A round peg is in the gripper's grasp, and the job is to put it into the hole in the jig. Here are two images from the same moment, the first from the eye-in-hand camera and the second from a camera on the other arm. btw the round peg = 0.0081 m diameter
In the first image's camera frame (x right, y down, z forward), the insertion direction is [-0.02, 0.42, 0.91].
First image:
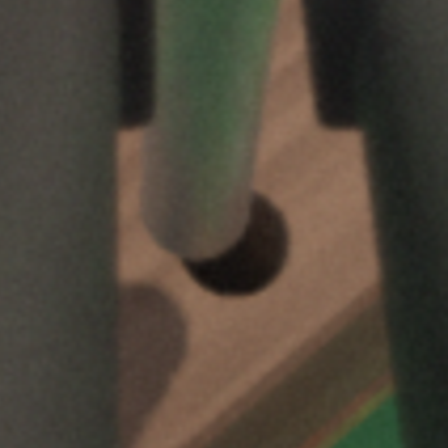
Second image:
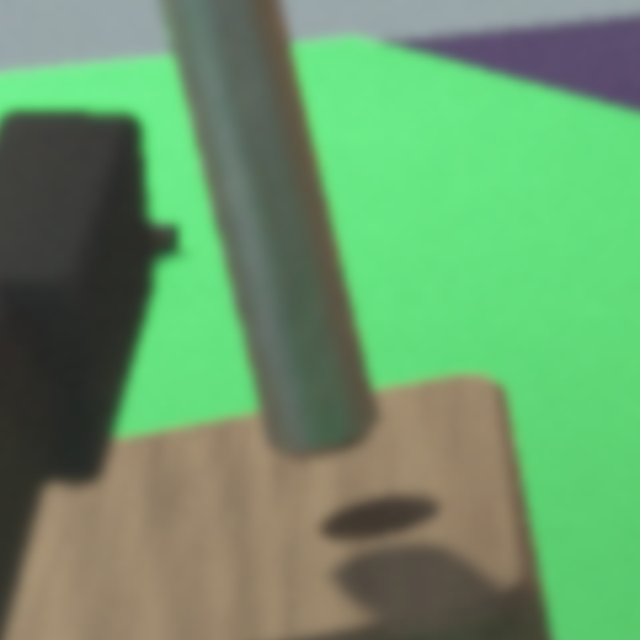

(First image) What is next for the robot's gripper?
Tilt the round peg's tail end 3 degrees nearer to the camera, pivoting on its tip. Move the round peg 3.3 mm to the right. Then slide it straight in.
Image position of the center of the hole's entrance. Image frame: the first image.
(233, 243)
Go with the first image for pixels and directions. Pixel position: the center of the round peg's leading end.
(193, 211)
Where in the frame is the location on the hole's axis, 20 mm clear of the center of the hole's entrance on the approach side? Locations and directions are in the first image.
(247, 162)
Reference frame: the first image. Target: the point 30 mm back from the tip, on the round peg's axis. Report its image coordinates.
(209, 54)
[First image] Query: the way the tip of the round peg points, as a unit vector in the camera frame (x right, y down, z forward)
[-0.01, 0.47, 0.89]
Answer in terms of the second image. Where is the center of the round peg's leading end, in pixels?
(327, 445)
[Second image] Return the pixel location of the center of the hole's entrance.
(380, 516)
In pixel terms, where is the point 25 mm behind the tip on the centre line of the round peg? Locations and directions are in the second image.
(242, 94)
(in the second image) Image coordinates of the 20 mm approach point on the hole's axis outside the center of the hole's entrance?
(325, 243)
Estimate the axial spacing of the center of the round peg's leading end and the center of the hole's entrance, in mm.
6.5 mm
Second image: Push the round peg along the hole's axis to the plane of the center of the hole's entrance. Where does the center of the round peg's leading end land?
(345, 533)
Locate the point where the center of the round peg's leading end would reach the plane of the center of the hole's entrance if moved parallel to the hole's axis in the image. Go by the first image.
(190, 236)
